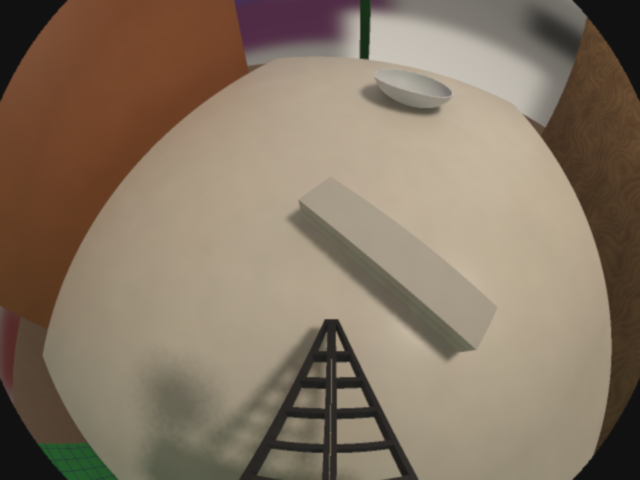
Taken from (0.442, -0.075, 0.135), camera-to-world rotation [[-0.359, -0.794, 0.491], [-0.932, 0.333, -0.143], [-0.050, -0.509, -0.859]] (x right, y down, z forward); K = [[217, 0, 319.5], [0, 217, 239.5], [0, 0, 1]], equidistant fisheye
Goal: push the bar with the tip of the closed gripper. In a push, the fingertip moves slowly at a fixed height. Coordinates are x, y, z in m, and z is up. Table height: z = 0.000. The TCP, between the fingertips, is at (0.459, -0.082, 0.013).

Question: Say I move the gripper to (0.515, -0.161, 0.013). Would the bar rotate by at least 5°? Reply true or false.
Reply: true
